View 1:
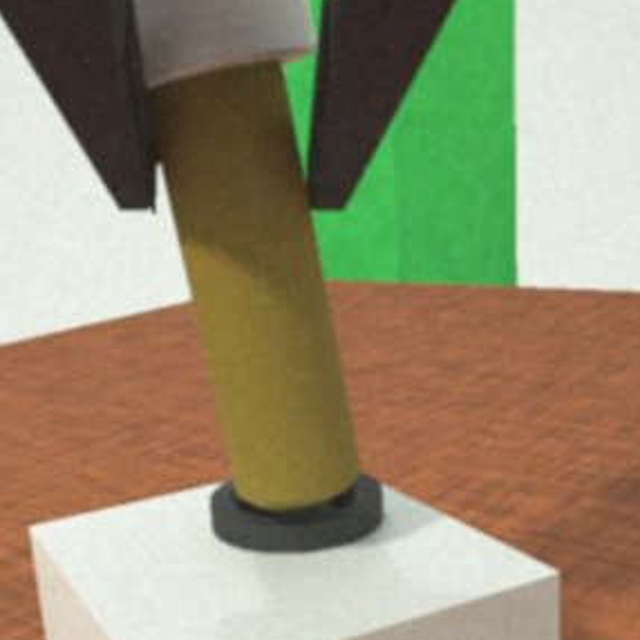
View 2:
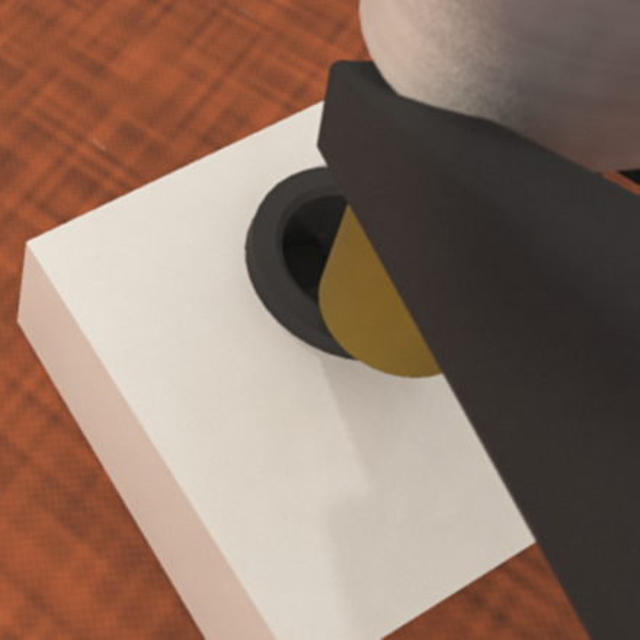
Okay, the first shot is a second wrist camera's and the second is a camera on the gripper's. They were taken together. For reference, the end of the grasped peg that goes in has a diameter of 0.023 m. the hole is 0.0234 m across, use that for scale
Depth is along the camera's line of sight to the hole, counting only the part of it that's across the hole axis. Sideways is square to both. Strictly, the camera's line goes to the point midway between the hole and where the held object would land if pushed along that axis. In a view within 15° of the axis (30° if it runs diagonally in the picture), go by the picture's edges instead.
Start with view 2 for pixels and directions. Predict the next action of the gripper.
Tilt the grasped peg's rear end 5° right and 5° to the far side, pivoting on its bottom. Move the grasped peg 9.8 mm left and 8.5 mm to the far side. Then push it straight in.
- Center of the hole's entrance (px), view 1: [295, 493]
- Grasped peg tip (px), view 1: [300, 487]
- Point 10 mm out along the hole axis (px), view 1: [291, 443]
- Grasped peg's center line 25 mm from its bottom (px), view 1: [272, 354]
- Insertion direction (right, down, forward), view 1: [0.08, 0.96, 0.27]
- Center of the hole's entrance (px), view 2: [355, 252]
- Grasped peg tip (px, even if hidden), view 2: [395, 310]
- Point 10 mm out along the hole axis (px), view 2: [375, 223]
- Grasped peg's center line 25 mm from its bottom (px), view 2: [433, 237]
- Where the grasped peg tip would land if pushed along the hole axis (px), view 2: [383, 324]
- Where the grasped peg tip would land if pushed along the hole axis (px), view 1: [302, 516]
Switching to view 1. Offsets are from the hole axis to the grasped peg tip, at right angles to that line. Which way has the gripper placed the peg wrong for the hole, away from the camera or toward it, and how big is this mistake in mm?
Toward the camera, 12.9 mm.
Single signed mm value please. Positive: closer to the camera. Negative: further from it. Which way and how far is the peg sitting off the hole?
12.9
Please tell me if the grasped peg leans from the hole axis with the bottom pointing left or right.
Right
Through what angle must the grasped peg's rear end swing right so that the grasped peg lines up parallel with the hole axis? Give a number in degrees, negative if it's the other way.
8
